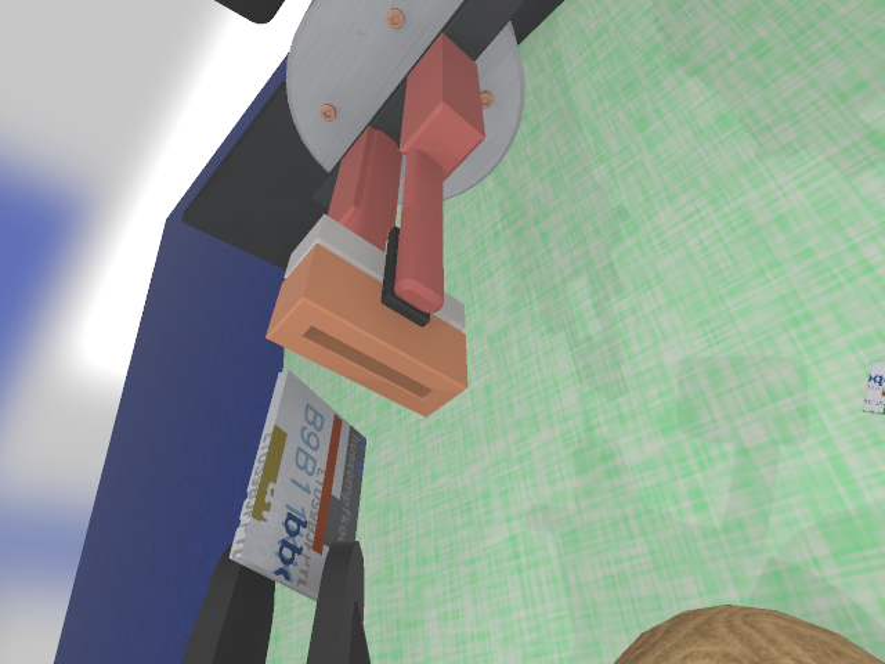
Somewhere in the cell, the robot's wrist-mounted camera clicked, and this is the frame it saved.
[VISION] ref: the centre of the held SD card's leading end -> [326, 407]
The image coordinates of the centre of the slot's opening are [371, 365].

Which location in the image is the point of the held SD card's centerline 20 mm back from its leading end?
[307, 509]
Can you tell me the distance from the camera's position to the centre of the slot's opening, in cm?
9.4 cm
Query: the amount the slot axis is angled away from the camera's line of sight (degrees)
50°
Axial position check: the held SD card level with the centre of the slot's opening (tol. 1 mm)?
yes
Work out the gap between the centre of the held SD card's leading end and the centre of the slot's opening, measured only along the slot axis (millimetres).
0 mm
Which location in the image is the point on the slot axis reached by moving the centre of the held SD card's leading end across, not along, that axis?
[371, 366]
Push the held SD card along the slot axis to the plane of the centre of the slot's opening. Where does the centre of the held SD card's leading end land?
[326, 406]
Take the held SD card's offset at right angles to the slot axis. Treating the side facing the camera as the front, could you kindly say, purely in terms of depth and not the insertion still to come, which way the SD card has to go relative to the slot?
Toward the front
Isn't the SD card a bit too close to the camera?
No
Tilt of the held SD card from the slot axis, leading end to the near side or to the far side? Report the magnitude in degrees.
0°
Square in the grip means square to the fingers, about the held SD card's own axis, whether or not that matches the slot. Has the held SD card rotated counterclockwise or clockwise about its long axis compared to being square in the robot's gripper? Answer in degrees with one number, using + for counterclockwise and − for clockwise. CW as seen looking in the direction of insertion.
28
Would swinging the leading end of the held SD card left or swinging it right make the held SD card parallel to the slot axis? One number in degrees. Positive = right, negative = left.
0
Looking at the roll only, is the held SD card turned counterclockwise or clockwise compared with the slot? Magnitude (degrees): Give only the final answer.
clockwise, 22°
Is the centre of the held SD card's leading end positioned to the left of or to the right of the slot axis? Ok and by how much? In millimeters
left, 7 mm
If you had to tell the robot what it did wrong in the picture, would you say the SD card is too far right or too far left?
I'd say it's too far left.
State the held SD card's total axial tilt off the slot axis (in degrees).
0°
